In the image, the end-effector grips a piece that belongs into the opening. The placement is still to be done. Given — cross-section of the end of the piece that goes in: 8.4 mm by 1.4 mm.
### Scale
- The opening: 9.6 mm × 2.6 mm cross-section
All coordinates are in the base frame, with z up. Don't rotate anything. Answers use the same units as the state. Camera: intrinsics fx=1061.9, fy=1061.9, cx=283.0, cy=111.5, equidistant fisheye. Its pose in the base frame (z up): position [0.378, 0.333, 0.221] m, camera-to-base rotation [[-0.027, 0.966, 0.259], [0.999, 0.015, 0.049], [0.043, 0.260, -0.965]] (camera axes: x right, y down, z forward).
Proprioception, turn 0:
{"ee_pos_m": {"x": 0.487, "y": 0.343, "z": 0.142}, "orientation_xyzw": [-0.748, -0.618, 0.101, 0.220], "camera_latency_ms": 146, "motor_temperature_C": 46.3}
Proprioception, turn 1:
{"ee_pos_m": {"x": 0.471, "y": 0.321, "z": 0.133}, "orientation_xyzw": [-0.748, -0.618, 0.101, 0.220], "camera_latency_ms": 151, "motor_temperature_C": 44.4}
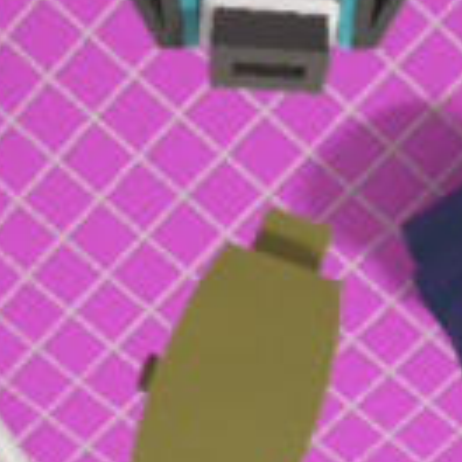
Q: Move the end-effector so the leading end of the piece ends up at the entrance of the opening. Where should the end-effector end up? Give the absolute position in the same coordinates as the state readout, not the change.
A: {"x": 0.458, "y": 0.318, "z": 0.113}
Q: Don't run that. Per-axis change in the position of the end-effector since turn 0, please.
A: {"x": -0.016, "y": -0.022, "z": -0.009}
